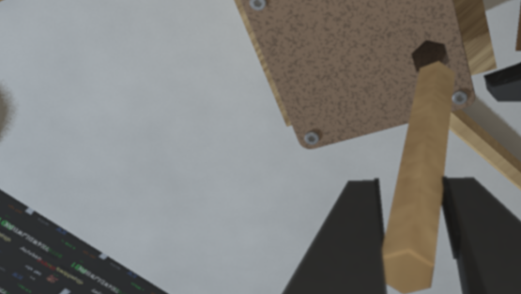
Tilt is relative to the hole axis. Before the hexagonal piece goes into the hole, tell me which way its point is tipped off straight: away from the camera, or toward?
Away
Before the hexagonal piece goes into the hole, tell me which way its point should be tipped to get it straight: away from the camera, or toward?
Toward
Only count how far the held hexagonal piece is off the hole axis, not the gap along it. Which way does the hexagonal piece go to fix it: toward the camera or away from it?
Away from the camera, 2.6 mm.
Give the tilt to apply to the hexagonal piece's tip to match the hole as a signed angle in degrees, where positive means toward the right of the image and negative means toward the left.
-11°
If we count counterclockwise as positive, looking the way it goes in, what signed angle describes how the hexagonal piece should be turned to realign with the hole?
20°
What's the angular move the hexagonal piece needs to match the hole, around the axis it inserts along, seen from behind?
20 degrees counterclockwise
